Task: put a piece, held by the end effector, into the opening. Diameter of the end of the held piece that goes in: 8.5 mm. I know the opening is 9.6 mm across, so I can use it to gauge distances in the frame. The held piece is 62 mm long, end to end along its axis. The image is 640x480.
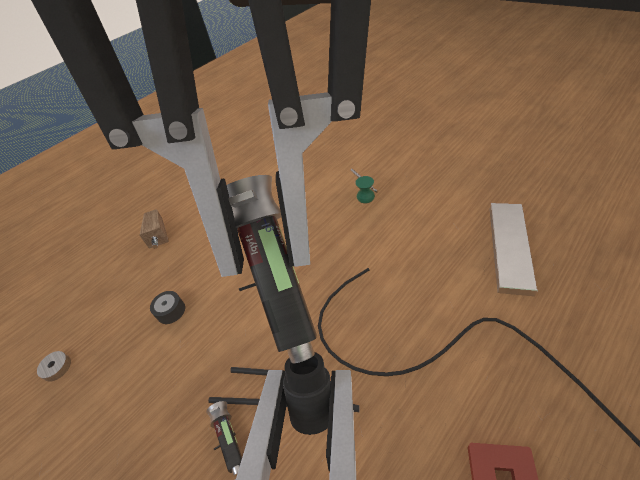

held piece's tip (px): (303, 358)
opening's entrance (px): (304, 364)
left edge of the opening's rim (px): (289, 366)
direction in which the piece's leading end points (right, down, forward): [0.33, 0.94, -0.05]
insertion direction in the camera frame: [0.11, 0.91, 0.40]
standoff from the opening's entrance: 2 mm
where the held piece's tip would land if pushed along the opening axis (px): (303, 363)
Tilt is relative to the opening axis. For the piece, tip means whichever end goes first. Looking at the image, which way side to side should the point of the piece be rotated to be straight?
Left
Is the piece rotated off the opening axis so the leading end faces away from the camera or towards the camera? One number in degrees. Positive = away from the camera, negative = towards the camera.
-27
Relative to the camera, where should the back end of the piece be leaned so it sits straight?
Toward the camera
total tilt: 29 degrees
